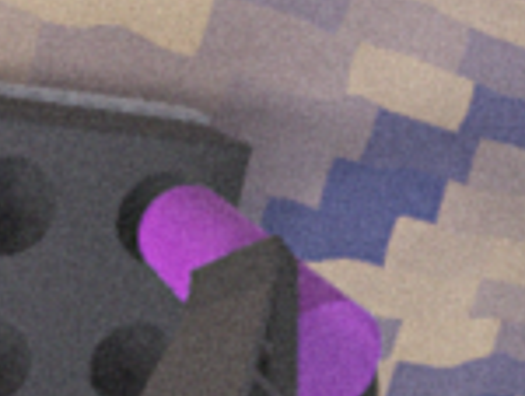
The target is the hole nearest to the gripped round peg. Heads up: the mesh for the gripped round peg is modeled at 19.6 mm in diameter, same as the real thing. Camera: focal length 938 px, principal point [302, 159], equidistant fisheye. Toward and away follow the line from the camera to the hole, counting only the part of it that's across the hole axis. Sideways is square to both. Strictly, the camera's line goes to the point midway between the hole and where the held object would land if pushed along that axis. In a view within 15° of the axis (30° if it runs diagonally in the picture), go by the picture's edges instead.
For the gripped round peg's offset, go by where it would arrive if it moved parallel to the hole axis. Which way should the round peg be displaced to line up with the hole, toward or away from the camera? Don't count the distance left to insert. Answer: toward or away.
away
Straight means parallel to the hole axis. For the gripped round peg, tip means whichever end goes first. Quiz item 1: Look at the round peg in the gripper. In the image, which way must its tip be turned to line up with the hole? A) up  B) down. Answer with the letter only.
B
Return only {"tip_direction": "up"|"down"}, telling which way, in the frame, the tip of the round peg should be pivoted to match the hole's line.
{"tip_direction": "down"}
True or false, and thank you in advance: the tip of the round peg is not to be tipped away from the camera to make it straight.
True
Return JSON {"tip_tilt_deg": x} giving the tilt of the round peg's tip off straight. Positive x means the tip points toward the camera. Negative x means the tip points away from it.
{"tip_tilt_deg": -5}
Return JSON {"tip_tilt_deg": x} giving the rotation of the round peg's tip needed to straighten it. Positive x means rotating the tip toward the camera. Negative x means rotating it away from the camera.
{"tip_tilt_deg": 5}
